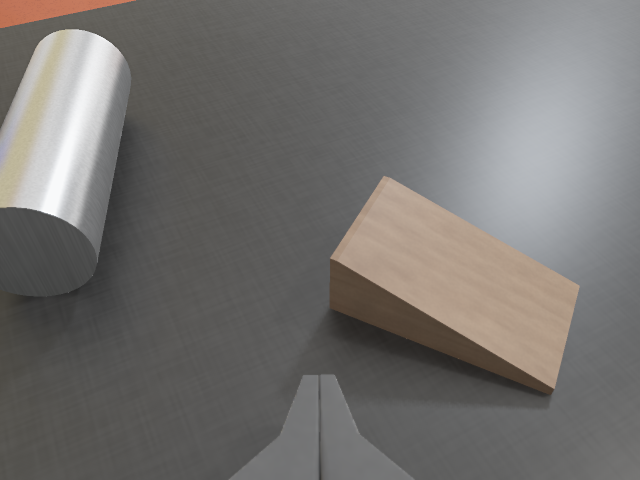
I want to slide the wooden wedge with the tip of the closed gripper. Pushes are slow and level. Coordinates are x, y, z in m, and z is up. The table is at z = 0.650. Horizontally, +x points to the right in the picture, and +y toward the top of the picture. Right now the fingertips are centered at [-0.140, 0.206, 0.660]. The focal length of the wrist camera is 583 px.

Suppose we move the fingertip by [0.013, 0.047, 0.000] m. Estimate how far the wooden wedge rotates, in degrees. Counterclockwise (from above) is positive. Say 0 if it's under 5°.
-26

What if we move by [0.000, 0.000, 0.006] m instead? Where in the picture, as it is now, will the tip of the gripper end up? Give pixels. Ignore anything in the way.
[319, 394]

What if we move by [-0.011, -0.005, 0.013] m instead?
[266, 402]
